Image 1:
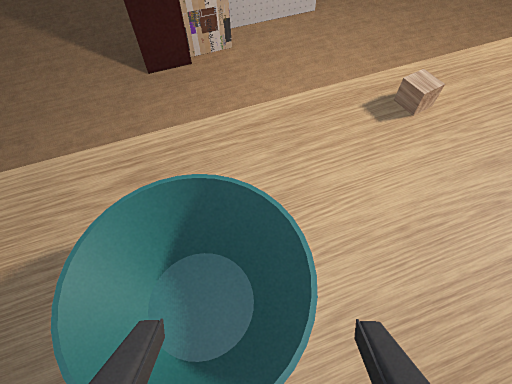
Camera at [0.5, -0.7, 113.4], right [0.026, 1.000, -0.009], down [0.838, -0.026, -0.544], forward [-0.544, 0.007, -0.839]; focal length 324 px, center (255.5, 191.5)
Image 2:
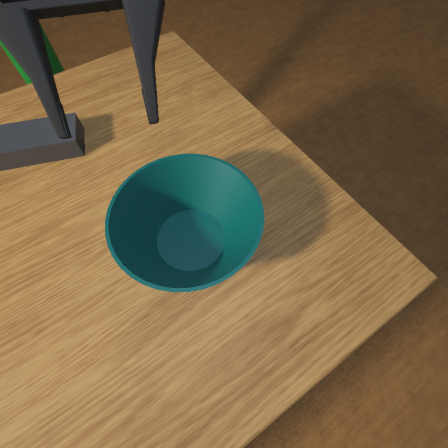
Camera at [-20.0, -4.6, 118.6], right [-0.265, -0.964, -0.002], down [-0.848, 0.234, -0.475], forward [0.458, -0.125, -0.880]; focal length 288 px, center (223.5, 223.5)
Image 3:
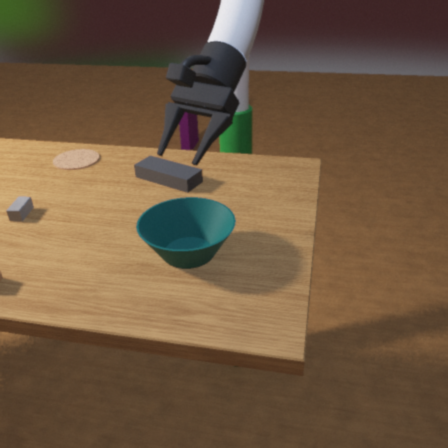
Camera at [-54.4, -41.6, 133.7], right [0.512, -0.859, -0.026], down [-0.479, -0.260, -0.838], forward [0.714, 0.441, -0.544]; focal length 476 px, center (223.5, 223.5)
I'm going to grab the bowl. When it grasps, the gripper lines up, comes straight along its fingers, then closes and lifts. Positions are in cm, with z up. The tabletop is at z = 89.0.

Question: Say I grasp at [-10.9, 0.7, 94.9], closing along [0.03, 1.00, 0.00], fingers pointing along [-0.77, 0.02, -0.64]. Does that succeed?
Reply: No.
